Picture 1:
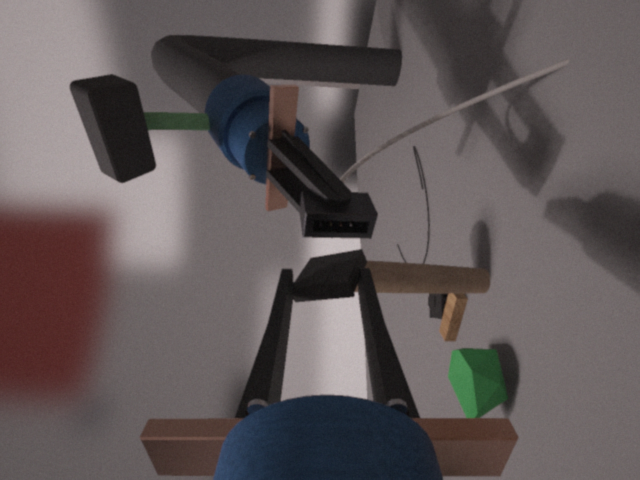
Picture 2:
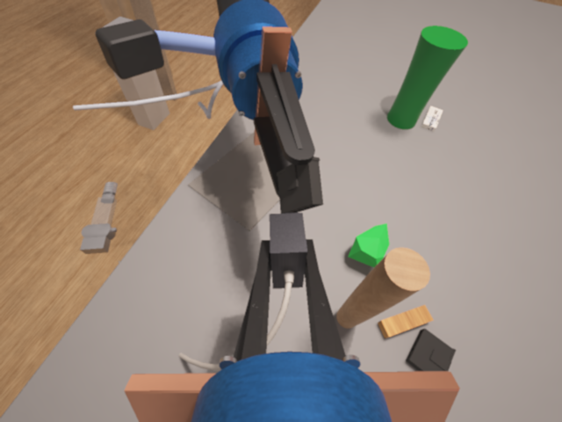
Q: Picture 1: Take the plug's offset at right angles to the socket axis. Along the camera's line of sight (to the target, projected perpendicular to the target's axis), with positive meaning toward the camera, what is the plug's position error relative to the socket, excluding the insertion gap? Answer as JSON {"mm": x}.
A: {"mm": -9}
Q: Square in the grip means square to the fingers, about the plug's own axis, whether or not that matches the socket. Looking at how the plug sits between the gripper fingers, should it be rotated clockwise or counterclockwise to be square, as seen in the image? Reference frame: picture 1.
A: Clockwise
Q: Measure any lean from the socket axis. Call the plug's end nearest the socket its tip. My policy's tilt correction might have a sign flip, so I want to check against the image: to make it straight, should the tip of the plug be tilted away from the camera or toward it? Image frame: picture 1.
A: The tip should be tilted toward the camera.
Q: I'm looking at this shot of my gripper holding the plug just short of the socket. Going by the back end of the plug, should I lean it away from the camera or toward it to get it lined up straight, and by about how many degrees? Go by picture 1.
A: Away from the camera, 13°
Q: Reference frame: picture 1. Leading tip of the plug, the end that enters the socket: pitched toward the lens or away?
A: Away
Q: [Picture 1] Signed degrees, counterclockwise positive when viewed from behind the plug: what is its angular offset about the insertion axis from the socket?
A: +33
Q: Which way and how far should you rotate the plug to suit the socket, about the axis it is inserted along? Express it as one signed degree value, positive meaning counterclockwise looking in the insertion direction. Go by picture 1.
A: -33°
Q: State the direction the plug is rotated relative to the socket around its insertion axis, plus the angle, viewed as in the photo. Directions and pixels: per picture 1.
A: counterclockwise, 33°
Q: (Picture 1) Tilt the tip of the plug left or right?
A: Left
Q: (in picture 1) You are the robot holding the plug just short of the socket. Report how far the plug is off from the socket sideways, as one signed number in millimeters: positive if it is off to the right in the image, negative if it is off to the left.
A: -7 mm
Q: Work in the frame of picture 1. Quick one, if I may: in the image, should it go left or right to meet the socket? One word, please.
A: right
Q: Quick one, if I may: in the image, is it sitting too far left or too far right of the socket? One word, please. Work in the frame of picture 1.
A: left
